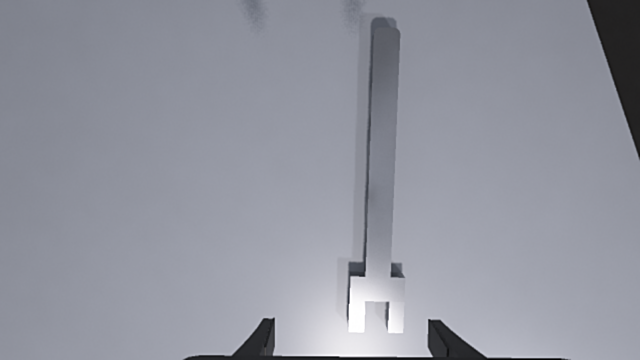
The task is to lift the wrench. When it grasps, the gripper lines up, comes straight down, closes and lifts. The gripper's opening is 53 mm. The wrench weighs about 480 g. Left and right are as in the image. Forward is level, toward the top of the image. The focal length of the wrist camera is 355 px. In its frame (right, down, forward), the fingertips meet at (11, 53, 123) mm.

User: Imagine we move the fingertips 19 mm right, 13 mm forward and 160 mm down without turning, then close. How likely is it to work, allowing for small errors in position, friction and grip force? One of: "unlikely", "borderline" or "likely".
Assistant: borderline

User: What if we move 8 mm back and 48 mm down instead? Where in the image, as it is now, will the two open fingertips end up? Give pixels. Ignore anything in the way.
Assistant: (288, 295) and (398, 296)

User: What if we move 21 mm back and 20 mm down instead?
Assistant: (282, 354) and (411, 355)
